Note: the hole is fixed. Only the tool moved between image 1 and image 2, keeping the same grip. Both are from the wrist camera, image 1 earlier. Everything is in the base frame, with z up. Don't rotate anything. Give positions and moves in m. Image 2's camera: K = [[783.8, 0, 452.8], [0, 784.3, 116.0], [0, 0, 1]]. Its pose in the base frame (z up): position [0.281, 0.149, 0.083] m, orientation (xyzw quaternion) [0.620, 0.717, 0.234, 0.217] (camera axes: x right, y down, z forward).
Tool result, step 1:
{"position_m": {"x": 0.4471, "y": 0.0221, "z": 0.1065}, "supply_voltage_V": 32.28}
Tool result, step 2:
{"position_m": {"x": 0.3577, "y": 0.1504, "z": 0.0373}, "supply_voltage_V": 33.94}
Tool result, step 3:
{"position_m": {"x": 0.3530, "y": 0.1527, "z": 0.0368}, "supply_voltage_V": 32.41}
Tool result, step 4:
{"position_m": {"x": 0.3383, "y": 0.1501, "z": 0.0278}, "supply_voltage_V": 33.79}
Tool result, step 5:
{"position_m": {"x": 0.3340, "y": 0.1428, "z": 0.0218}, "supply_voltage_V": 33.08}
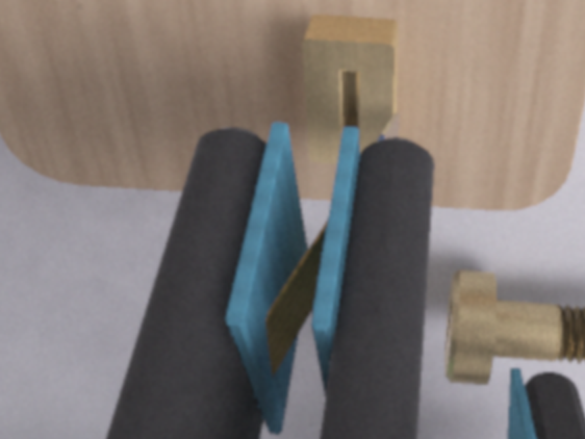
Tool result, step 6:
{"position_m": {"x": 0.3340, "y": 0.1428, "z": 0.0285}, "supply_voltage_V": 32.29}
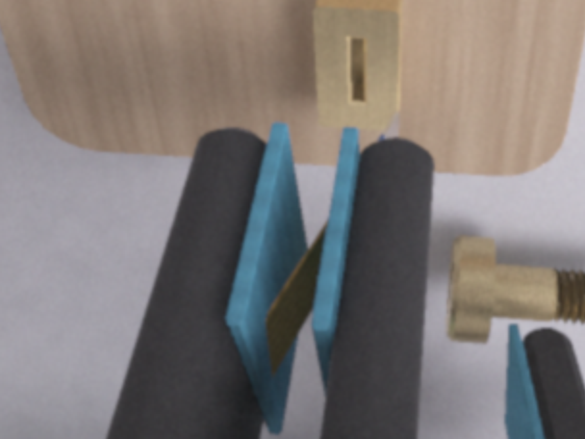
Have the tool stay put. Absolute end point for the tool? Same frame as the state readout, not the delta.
{"x": 0.3340, "y": 0.1428, "z": 0.0285}
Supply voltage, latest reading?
32.29 V
